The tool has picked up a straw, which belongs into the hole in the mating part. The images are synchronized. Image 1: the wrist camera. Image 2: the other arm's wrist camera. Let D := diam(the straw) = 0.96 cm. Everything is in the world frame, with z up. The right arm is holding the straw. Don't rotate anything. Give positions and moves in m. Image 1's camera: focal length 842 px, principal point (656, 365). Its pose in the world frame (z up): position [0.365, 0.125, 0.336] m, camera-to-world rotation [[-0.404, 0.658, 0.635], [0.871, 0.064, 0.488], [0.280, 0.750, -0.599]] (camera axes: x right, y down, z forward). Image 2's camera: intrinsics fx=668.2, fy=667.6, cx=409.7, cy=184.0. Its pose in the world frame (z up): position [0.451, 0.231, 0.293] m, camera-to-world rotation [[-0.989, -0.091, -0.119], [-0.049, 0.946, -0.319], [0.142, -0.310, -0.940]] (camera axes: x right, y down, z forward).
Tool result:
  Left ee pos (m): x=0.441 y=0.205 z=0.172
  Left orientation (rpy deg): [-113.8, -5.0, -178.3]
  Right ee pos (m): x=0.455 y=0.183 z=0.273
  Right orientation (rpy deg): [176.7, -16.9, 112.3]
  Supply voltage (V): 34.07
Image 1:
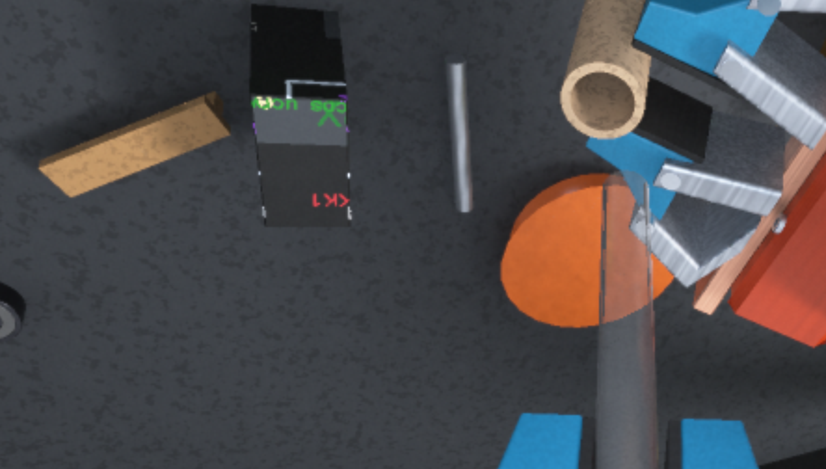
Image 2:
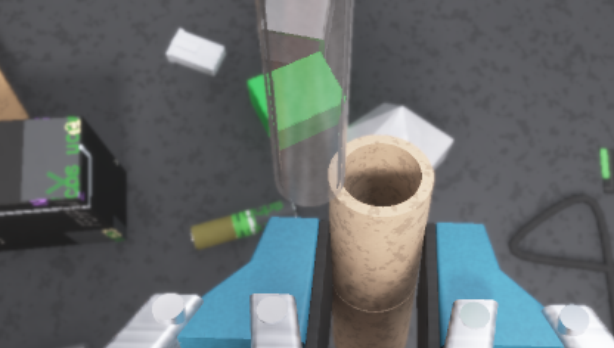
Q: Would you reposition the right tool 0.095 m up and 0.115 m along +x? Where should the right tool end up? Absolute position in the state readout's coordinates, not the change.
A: x=0.570 y=0.183 z=0.368
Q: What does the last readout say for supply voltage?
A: 34.07 V
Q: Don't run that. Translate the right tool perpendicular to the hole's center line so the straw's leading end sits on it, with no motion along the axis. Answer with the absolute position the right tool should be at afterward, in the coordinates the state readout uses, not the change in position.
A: x=0.445 y=0.173 z=0.270
